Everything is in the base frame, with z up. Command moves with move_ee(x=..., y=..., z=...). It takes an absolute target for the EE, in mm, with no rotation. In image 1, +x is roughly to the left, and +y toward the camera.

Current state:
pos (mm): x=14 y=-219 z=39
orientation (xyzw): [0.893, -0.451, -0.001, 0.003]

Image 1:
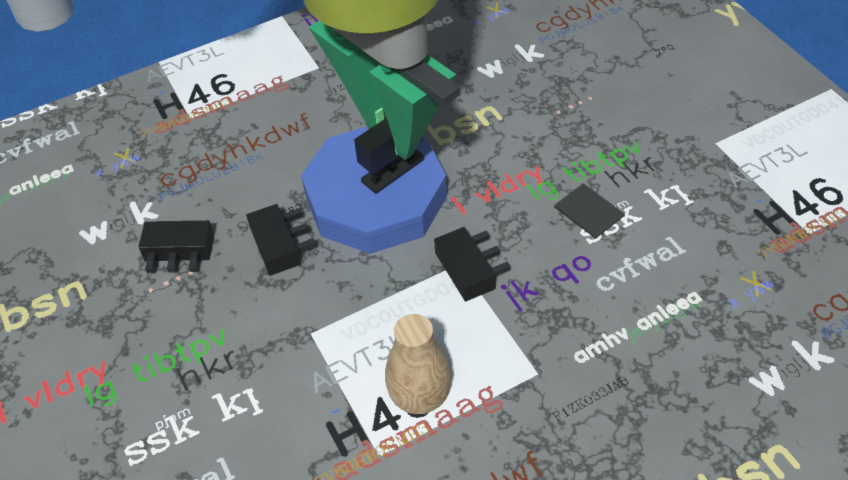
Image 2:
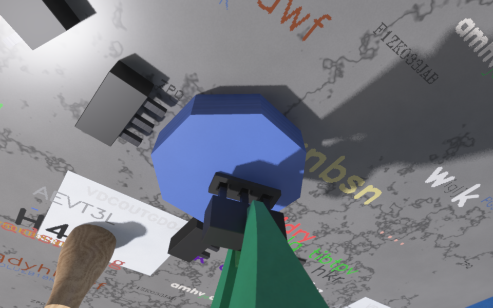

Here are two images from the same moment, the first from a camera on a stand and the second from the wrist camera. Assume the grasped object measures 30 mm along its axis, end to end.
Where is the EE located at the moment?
x=14 y=-219 z=39

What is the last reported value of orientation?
[0.893, -0.451, -0.001, 0.003]
